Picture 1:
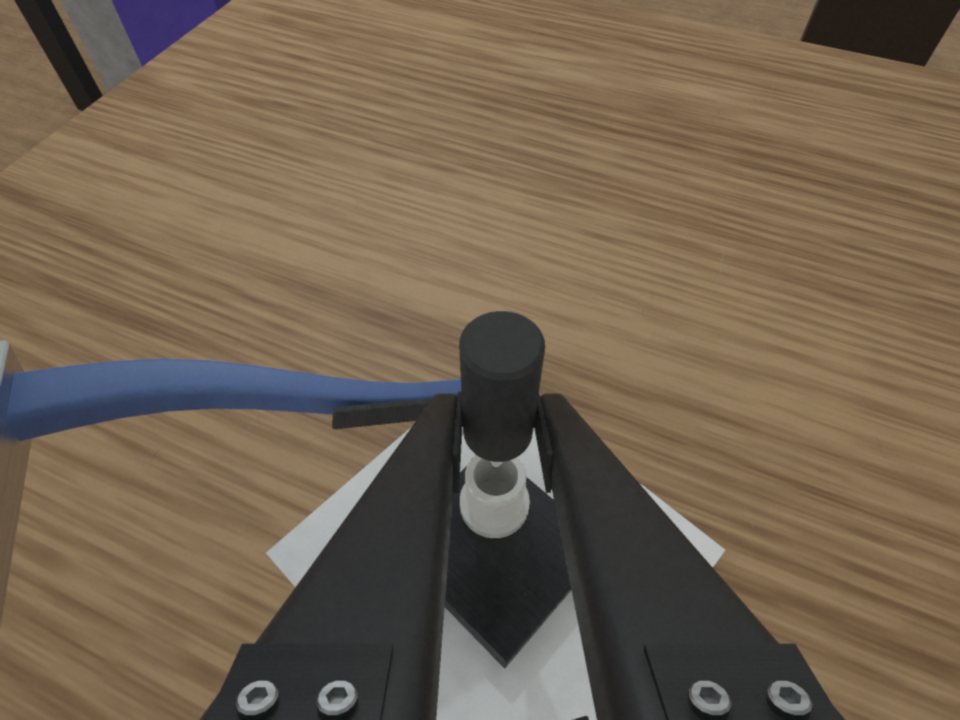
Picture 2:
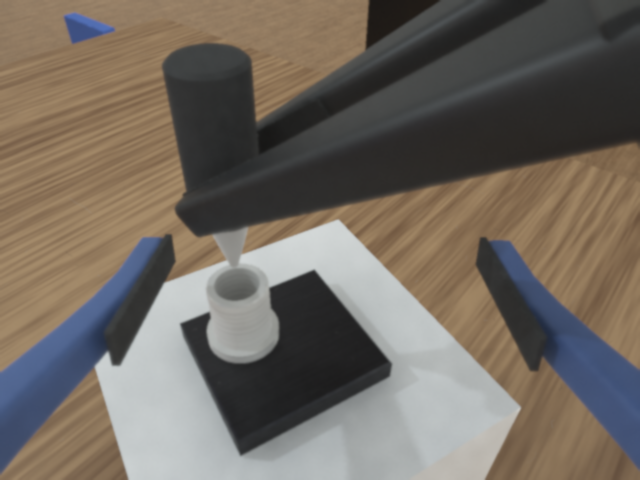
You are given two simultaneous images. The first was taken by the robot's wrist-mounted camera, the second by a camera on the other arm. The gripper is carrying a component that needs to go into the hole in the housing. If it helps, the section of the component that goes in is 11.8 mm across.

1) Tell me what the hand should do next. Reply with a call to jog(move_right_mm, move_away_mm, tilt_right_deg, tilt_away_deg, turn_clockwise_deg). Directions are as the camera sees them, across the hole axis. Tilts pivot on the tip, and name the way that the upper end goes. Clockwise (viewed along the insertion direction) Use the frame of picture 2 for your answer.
jog(0.0, 0.0, 0, 0, 0)
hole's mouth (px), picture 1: (495, 474)
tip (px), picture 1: (496, 462)
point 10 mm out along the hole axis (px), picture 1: (496, 458)
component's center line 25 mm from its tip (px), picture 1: (498, 416)
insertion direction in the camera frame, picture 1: [0.00, 0.57, 0.82]
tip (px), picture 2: (234, 264)
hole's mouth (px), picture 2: (237, 283)
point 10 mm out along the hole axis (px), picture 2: (233, 256)
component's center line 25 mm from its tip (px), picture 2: (223, 185)
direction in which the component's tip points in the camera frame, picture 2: [-0.01, 0.75, 0.66]
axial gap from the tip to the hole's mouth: 7 mm
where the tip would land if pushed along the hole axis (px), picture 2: (236, 283)
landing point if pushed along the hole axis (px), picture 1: (495, 474)
